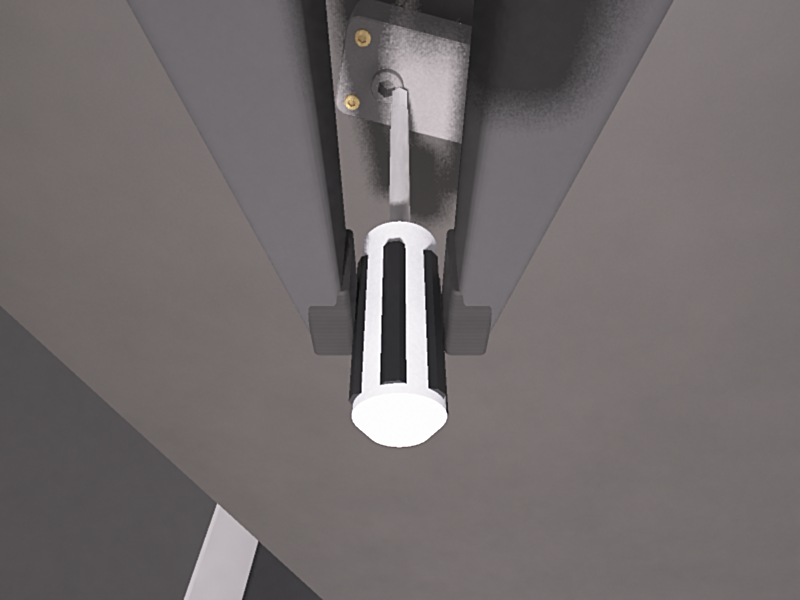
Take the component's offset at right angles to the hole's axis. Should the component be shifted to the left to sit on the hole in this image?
Yes

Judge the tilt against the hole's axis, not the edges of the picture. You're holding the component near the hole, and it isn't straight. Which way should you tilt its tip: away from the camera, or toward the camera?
away

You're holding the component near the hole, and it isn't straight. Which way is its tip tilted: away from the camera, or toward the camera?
toward

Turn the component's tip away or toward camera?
away

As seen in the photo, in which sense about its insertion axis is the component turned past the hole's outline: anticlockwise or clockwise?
anticlockwise

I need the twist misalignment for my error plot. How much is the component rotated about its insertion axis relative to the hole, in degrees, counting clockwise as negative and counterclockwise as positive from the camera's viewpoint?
12°

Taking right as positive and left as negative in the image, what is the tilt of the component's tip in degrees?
-7°
